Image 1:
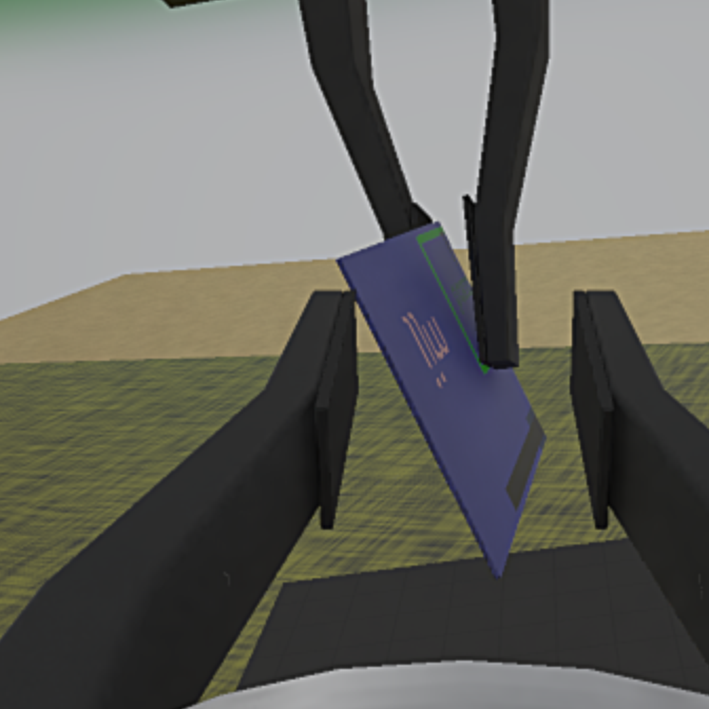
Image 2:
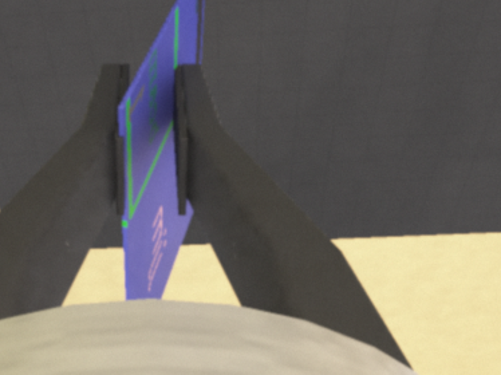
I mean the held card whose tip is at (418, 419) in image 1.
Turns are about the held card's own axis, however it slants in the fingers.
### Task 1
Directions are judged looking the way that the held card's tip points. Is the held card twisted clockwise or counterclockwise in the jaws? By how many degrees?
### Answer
Clockwise, 18°
